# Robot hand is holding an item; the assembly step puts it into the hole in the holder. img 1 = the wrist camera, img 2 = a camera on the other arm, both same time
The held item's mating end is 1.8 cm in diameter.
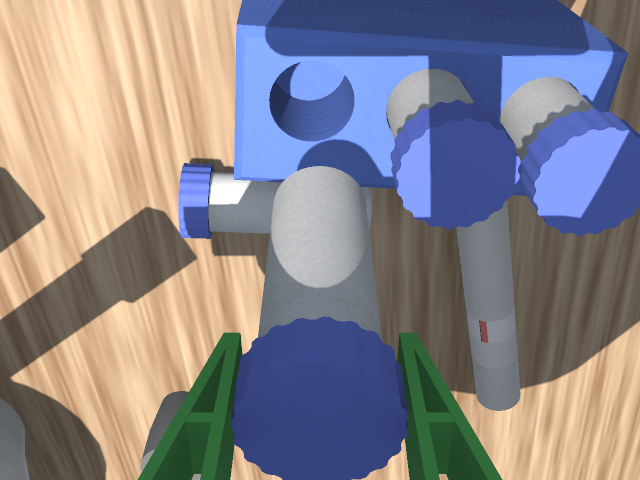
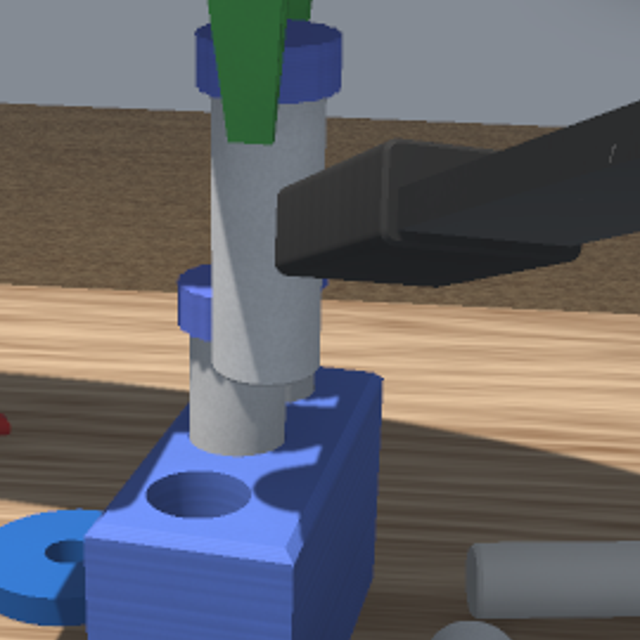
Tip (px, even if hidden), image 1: (319,205)
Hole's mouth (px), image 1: (312,102)
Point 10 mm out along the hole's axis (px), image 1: (313,120)
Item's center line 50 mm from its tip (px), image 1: (319,393)
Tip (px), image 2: (266,367)
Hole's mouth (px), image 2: (198,494)
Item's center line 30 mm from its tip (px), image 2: (267,196)
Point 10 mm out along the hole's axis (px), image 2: (198,442)
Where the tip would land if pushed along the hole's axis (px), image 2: (263,497)
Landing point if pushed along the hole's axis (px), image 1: (315,150)
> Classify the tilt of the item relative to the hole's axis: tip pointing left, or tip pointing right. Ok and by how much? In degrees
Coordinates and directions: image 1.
Right, 2°
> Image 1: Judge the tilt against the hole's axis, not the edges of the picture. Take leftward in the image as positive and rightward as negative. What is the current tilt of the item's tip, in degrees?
-2°
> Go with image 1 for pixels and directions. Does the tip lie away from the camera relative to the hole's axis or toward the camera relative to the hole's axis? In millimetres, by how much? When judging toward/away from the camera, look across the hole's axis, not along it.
Away, 11 mm
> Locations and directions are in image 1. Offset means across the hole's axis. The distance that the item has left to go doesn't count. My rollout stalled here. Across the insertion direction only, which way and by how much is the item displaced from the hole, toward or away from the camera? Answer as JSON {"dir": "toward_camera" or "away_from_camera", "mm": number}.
{"dir": "away_from_camera", "mm": 11}
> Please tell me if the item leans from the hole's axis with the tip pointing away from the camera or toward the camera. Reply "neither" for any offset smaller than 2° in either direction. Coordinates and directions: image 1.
neither
